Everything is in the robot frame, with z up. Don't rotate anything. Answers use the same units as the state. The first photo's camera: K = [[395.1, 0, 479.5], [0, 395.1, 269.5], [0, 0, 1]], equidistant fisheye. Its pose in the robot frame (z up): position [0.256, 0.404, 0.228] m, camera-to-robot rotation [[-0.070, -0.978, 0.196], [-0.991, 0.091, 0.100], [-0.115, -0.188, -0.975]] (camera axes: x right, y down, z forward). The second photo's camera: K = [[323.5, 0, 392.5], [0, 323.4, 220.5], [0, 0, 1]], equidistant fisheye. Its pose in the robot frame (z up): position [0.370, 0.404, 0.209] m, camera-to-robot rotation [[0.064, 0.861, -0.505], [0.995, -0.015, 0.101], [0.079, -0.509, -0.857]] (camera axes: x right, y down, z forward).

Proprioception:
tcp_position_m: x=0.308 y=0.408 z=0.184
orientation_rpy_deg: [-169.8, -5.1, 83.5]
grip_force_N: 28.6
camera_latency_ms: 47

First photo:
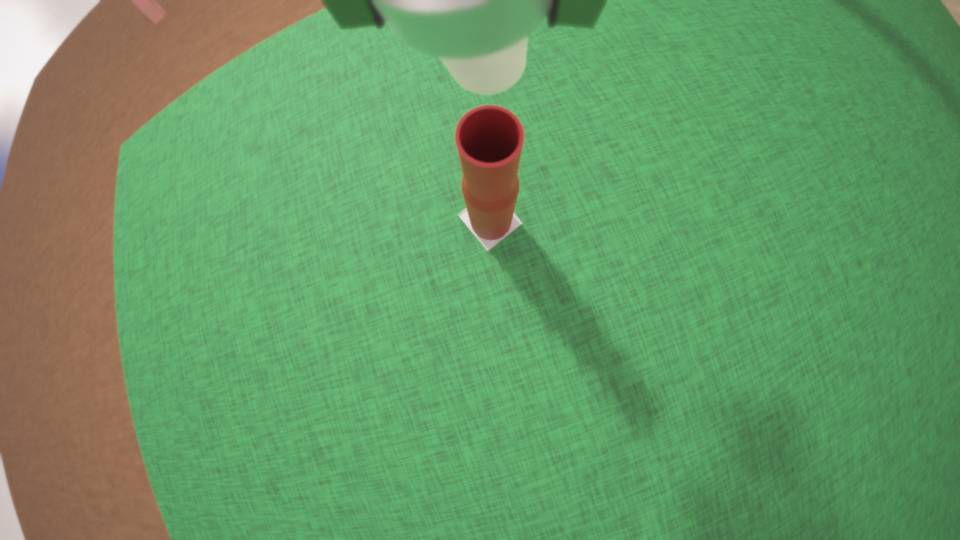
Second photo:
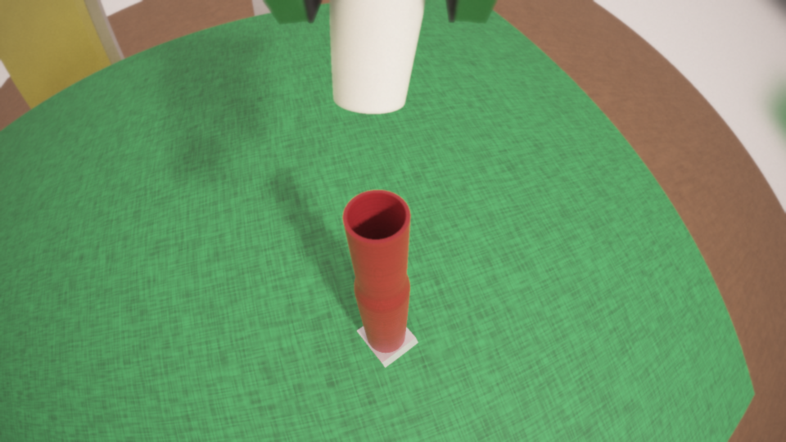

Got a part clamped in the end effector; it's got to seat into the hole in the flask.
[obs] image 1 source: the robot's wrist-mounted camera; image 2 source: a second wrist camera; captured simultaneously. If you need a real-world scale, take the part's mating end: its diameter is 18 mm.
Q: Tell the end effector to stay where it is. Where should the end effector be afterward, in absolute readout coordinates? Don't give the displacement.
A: x=0.308 y=0.408 z=0.184
